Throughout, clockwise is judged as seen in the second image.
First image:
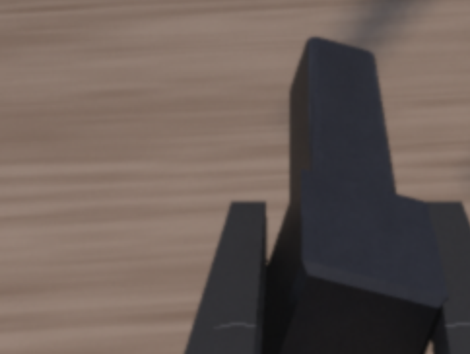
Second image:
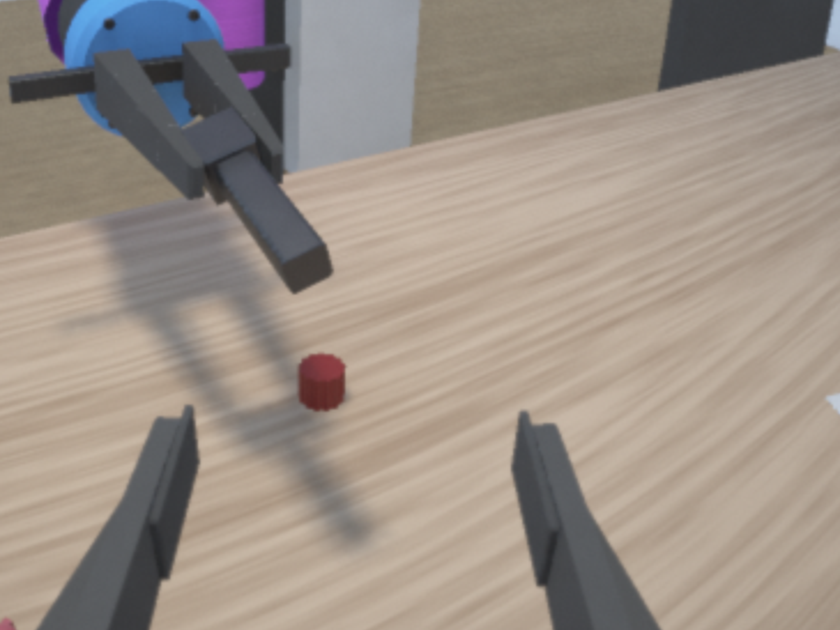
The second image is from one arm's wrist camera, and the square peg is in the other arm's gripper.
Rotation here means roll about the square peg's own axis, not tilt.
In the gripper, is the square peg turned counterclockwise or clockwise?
Counterclockwise

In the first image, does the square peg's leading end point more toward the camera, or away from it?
Away
